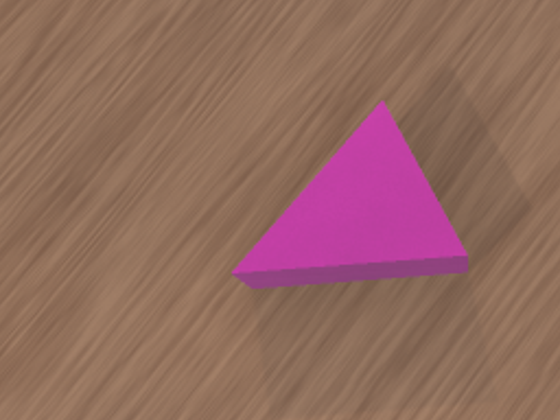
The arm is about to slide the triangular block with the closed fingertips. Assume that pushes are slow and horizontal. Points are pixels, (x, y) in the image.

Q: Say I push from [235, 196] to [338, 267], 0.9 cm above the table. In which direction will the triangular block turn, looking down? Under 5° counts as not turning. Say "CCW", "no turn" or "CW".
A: CCW

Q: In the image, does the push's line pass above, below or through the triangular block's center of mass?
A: Below it

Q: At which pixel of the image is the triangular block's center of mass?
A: [366, 218]

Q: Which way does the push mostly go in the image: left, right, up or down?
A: right
